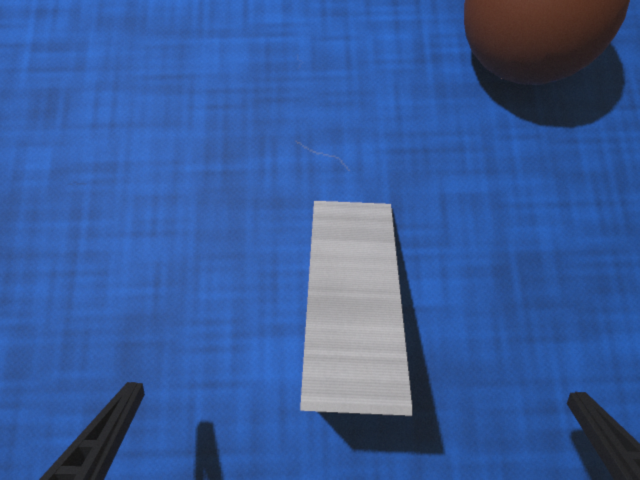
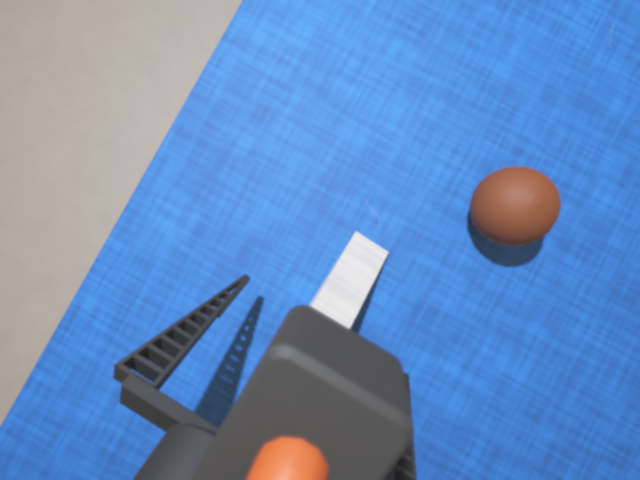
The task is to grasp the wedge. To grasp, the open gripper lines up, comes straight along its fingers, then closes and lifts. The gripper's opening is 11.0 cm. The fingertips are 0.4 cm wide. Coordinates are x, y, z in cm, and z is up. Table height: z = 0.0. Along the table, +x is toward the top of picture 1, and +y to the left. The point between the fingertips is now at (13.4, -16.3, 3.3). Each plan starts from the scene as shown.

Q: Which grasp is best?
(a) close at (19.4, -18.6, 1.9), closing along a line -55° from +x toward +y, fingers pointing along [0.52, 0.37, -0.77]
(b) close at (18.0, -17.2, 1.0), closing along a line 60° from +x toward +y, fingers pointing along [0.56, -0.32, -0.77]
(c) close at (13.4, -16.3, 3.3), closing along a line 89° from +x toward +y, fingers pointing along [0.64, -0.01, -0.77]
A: (c)

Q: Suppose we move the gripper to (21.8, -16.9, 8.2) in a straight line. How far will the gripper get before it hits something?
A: All the way

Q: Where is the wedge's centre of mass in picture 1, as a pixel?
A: (351, 322)

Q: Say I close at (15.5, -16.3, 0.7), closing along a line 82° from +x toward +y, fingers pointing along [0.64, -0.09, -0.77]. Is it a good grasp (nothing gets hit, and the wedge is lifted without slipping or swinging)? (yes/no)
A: yes

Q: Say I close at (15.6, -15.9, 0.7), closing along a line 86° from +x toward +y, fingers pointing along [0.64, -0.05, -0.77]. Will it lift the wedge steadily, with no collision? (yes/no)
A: yes

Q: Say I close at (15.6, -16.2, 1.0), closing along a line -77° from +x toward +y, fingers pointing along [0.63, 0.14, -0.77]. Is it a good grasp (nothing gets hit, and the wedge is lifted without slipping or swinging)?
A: Yes
